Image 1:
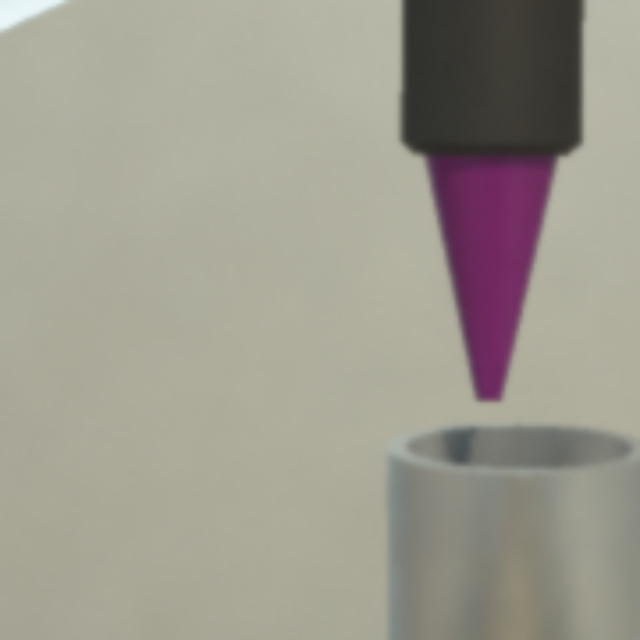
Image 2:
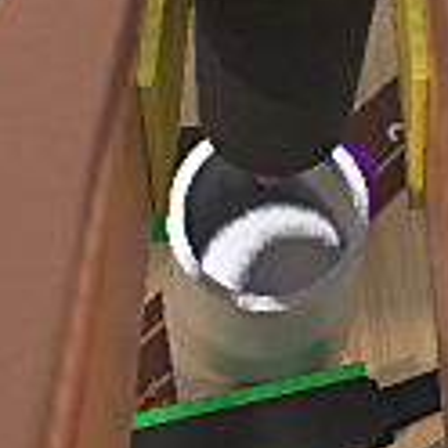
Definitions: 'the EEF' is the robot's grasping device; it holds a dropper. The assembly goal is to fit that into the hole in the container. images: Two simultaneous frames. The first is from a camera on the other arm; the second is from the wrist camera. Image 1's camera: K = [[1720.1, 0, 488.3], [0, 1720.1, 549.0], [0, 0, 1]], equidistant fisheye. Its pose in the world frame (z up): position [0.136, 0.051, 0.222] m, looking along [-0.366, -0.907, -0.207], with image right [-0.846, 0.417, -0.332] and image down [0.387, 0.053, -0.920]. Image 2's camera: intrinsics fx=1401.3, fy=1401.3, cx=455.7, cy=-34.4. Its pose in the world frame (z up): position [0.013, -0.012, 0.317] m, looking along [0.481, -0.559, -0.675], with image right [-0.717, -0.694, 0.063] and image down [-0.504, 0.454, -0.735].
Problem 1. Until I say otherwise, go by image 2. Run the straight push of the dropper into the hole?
Yes. It's lined up and straight, so push it straight in.
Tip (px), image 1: (488, 399)
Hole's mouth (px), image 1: (519, 446)
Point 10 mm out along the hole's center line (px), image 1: (520, 316)
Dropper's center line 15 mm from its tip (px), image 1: (490, 203)
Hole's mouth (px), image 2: (269, 211)
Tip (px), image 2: (269, 177)
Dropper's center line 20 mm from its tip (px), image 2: (275, 102)
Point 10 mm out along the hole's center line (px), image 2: (272, 178)
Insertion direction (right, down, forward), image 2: [-0.14, 0.47, 0.87]
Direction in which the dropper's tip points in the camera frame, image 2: [-0.14, 0.46, 0.87]
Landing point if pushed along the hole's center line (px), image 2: (268, 188)
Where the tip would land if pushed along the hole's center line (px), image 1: (488, 444)
